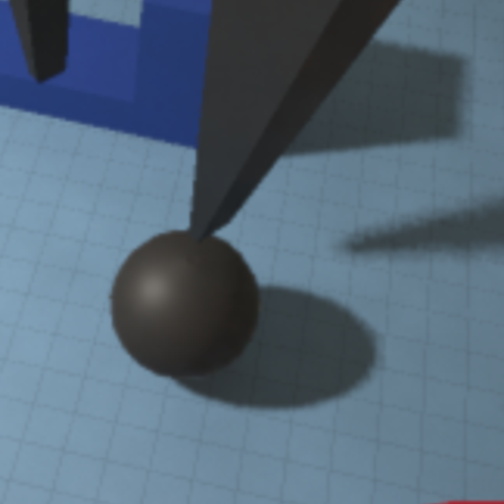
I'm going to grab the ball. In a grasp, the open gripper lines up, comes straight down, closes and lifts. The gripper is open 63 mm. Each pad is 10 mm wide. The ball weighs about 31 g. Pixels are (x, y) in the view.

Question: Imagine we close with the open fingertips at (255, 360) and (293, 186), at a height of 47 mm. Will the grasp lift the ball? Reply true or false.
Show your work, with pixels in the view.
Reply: Way in: clear.
Between the pads: nothing. They close 10 mm short of it.
Answer: false
